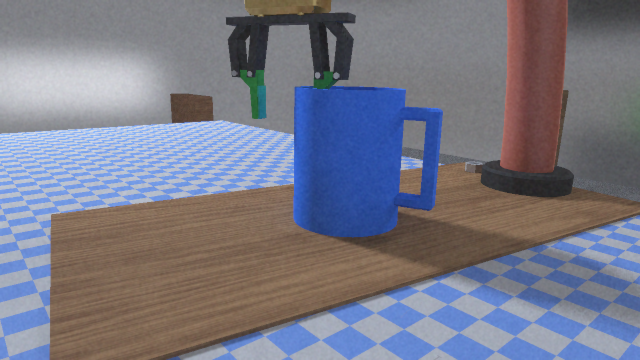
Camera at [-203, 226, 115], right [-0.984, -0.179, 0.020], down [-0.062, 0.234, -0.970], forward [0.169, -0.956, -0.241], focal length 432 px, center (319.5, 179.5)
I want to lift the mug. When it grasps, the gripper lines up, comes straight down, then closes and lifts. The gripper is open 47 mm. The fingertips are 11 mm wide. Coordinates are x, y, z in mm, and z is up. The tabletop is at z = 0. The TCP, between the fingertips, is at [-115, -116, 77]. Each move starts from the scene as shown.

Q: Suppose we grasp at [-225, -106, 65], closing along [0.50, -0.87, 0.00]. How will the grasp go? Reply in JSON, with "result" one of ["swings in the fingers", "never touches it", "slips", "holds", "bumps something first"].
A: {"result": "bumps something first"}

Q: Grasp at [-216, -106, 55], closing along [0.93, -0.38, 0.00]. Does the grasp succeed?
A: Yes.

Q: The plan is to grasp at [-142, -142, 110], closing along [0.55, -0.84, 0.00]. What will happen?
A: The fingers miss it, and close on air.

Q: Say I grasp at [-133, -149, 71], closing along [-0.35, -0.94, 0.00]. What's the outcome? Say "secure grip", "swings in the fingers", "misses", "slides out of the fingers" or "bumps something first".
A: bumps something first

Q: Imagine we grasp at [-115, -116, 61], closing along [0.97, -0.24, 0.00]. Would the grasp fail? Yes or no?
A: No

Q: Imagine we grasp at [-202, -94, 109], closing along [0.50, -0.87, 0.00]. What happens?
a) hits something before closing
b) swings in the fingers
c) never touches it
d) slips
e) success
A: c
